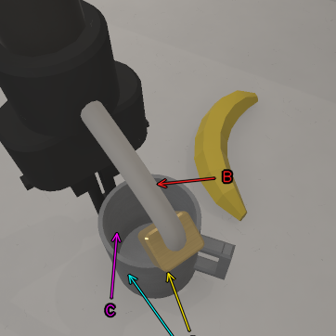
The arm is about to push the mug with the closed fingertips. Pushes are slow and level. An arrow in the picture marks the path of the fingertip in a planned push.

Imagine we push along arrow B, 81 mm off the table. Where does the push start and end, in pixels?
From [214, 178] to [158, 184]

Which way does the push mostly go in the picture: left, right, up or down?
left

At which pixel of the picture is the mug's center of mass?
[160, 245]

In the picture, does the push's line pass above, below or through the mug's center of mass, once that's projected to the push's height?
Above it

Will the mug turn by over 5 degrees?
Yes
